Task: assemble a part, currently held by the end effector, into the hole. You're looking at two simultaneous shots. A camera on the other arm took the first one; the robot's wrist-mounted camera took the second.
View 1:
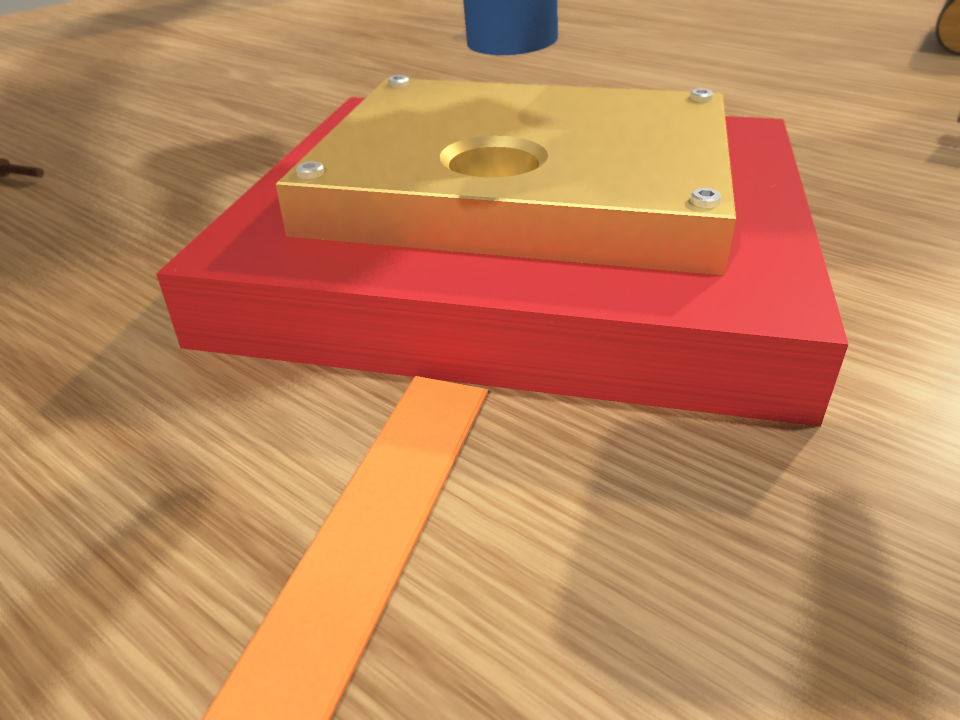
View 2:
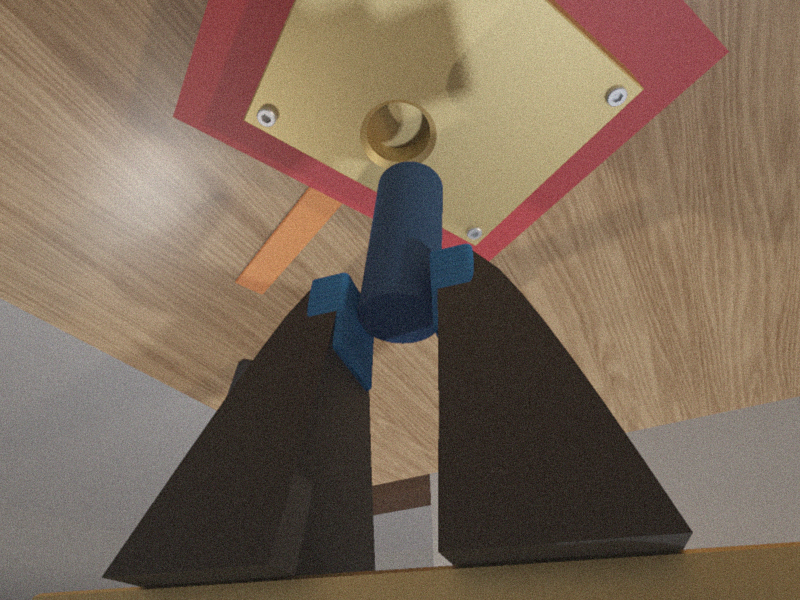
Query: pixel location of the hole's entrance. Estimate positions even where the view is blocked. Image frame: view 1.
[493, 155]
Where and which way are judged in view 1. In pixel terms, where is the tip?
[512, 40]
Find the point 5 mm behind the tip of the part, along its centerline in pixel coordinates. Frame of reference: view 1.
[510, 13]
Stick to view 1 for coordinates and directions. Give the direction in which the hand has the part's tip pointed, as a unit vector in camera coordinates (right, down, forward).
[0.08, 0.77, 0.64]
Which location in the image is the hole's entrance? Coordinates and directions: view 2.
[398, 137]
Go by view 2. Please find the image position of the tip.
[410, 189]
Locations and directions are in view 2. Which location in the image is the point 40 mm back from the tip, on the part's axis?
[400, 301]
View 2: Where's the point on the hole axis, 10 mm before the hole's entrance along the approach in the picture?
[398, 155]
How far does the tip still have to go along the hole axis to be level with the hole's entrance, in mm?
23.9 mm
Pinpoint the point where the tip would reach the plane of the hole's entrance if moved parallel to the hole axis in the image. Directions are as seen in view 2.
[409, 143]
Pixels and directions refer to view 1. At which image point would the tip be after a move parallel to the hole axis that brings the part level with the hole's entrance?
[511, 156]
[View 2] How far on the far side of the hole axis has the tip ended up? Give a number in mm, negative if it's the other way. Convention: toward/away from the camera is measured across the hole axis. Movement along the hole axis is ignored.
2.1
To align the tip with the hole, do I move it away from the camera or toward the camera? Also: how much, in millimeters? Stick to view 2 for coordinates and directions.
toward, 2.1 mm
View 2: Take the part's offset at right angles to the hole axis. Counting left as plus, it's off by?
-3.4 mm
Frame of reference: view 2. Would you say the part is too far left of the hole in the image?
No
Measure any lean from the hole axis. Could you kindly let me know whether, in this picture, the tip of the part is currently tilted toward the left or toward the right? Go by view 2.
The tip is tilted toward the right.
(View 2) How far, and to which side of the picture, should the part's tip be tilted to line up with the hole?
4° to the left
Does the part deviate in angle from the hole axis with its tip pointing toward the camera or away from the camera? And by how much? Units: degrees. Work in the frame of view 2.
toward, 1 degree
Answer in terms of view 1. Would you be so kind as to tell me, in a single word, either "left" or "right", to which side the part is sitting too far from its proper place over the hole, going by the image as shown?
right
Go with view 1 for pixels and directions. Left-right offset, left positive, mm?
-3.9 mm
